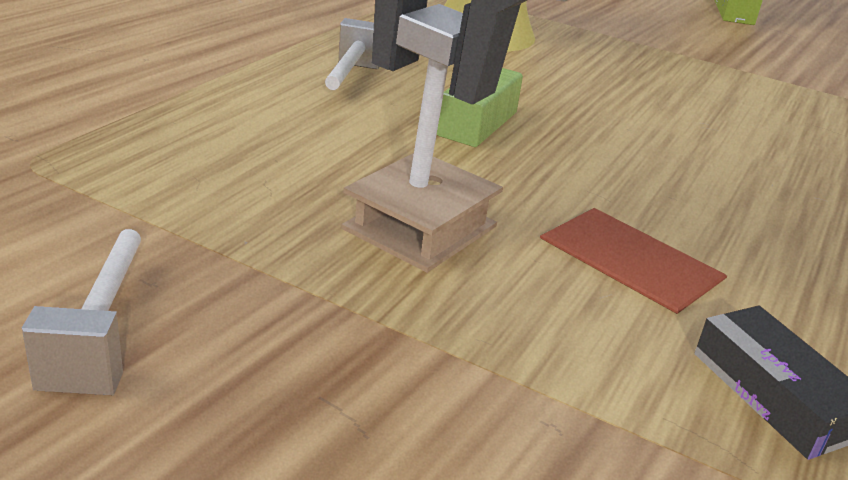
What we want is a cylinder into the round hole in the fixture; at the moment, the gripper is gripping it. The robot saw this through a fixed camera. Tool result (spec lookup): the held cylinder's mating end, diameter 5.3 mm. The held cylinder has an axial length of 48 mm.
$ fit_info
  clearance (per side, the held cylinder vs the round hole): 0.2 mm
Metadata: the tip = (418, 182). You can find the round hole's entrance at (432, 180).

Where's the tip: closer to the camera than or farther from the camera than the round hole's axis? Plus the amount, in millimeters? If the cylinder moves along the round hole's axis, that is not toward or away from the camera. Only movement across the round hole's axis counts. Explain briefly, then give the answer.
Tip at (418, 182), round hole at (432, 180)
Gap along the axis ≈ 0.3 mm
Pushed straight in, it lands at (418, 183)
Its miss has a component of 4.8 px closer to the camera
Scale that way ≈ 1.66 px/mm
Offset = 4.8 / 1.66 = 2.9 mm
Answer: 2.9 mm closer
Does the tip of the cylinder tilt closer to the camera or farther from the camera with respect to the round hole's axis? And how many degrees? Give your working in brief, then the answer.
If it were straight, the cylinder would be seen about 62° from end-on
It's seen about 60° from end-on
Its rear end leans 62 - 60 = 2° closer to the camera, so its tip points farther from the camera
Answer: 2° farther
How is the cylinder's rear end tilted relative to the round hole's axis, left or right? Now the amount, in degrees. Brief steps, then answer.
Tip at (418, 182)
30 mm back along its center line: (434, 85)
If it were straight, that would be at (429, 83)
The difference has a component of 5.2 px right
At about 3.76 px/mm, that's 5.2 / 3.76 = 1.4 mm
Its rear end leans asin(1.4 / 30) = 3° that way, so its tip points left
Answer: 3° right
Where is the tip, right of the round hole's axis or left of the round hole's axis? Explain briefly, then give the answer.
Tip at (418, 182), round hole at (432, 180)
Gap along the axis ≈ 0.3 mm
Pushed straight in, it lands at (418, 183)
Its miss has a component of 13.5 px left
Scale that way ≈ 3.5 px/mm
Offset = 13.5 / 3.5 = 3.9 mm
Answer: left
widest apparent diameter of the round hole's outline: 20 px
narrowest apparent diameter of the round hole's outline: 9 px
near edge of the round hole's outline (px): (432, 185)
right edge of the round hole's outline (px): (442, 181)
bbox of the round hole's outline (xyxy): [422, 175, 442, 185]
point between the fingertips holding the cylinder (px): (432, 77)
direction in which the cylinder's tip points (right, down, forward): [-0.15, 0.82, 0.55]
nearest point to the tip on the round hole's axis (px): (432, 179)
